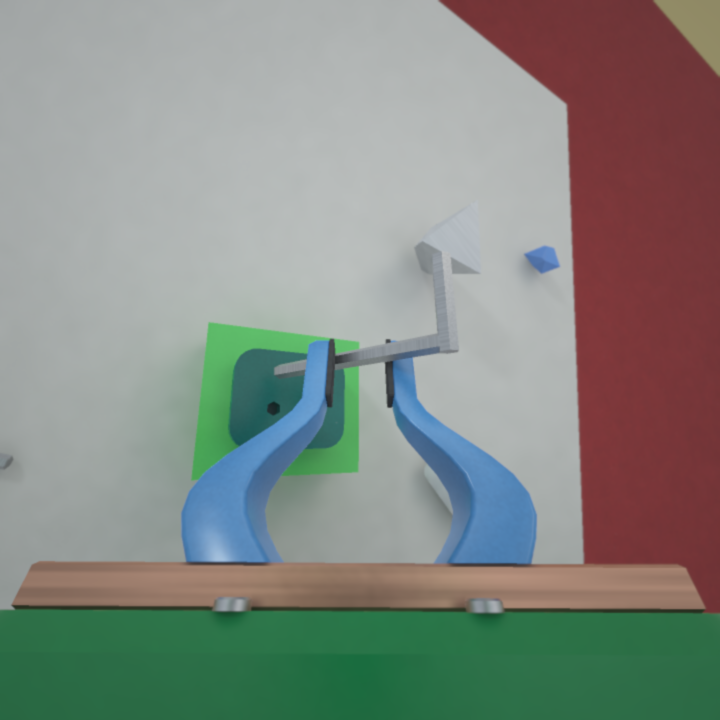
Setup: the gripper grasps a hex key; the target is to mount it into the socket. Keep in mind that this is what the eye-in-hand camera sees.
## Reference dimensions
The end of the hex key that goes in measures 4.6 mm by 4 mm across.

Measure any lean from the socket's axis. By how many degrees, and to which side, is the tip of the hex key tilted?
27° to the left

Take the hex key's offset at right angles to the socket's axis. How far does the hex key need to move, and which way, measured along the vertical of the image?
11.0 mm toward the bottom

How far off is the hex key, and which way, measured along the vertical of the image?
11.0 mm toward the top

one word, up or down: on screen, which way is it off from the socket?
up

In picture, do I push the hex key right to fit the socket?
Yes

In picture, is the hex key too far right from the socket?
No
